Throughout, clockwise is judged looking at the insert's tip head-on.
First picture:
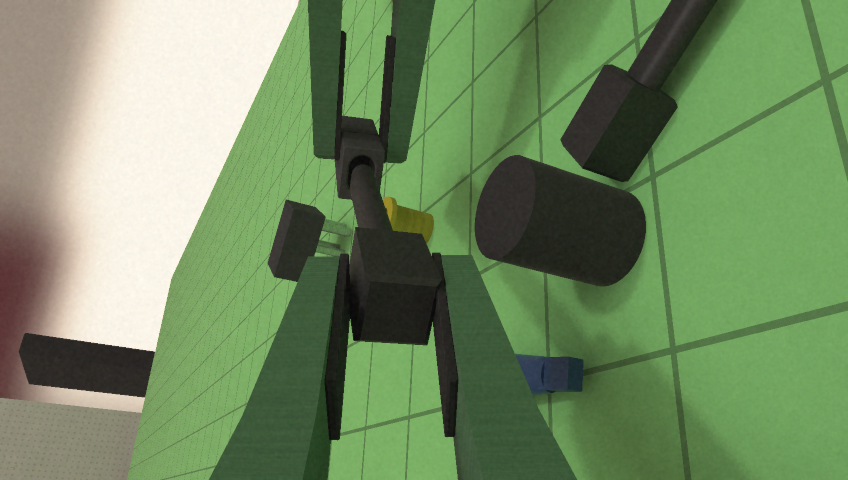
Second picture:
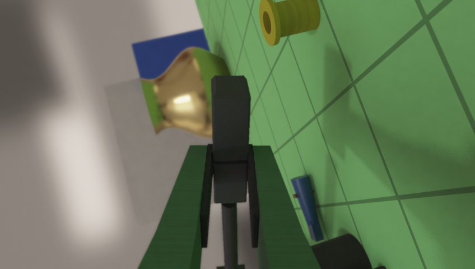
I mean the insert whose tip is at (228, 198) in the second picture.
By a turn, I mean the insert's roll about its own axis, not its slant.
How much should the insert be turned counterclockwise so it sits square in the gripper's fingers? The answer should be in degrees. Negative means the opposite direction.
-10

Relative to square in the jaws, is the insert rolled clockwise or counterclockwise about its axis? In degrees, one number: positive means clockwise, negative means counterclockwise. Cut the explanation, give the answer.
-10
